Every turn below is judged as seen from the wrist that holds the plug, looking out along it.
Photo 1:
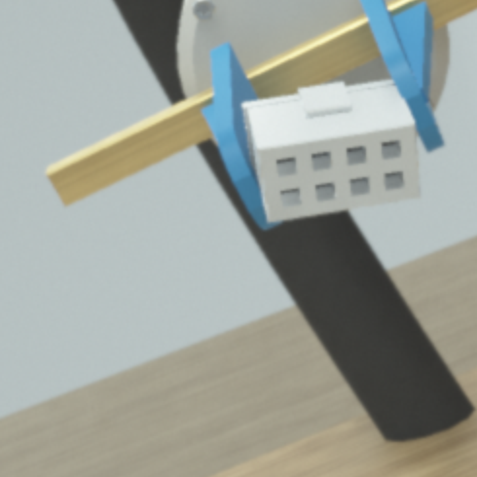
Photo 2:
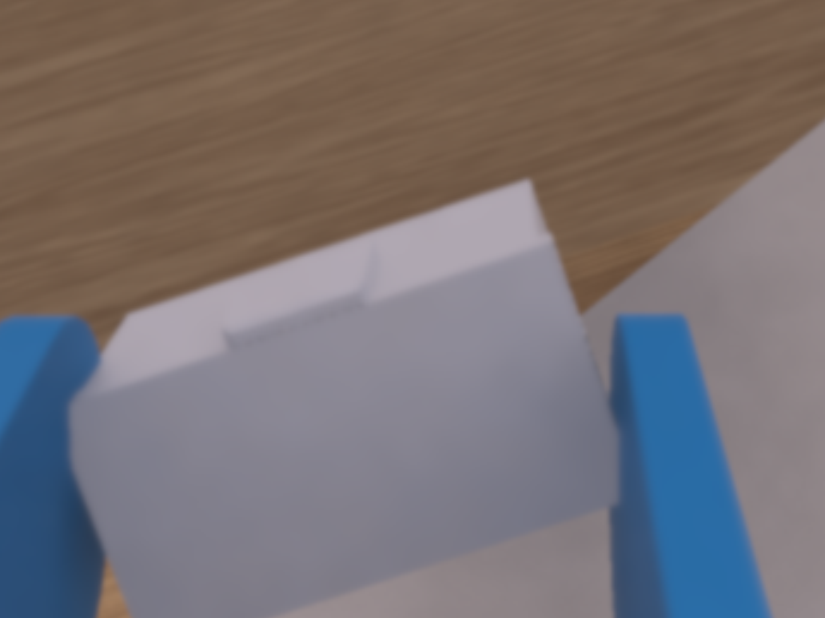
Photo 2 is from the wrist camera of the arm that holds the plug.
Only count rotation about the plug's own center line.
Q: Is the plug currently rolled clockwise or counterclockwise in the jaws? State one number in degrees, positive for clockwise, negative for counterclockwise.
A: -19
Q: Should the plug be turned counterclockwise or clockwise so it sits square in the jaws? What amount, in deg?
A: Clockwise, 19°
